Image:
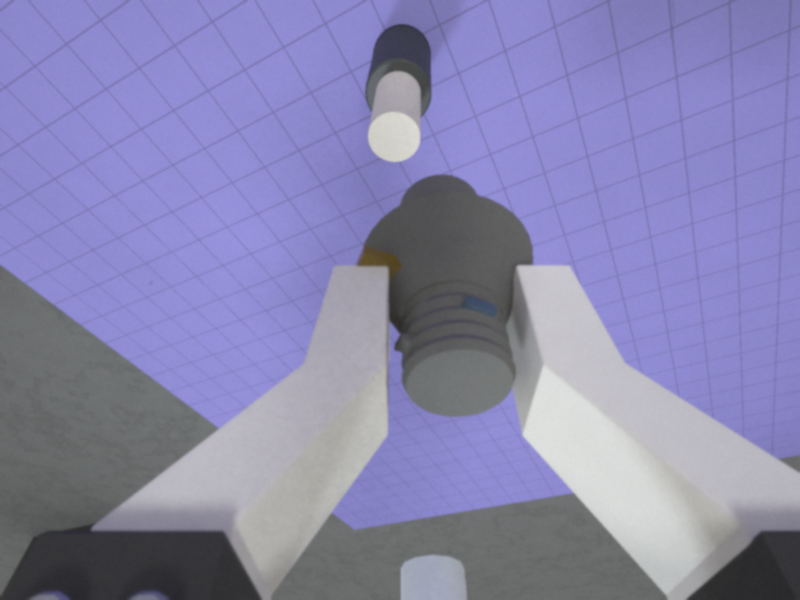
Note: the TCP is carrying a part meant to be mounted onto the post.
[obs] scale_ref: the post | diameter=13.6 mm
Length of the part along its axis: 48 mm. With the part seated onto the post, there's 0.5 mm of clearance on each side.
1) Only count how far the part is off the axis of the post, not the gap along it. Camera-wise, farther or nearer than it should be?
Farther

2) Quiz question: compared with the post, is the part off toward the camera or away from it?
Away from it

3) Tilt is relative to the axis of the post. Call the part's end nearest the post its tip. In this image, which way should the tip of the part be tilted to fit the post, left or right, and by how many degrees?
Right, 2.0 degrees

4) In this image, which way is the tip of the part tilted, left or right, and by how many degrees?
Left, 2.0 degrees

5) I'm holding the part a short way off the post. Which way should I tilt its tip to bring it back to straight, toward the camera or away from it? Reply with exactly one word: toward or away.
toward

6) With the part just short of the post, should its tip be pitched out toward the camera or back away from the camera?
Out toward the camera

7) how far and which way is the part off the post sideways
11 mm right
